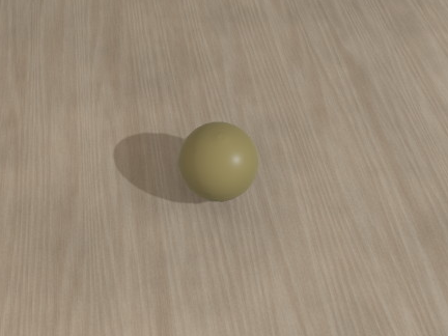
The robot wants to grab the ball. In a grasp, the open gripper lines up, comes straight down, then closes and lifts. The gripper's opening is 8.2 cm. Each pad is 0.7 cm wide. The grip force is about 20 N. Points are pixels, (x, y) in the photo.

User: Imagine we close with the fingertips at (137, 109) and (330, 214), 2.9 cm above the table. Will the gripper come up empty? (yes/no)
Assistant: yes
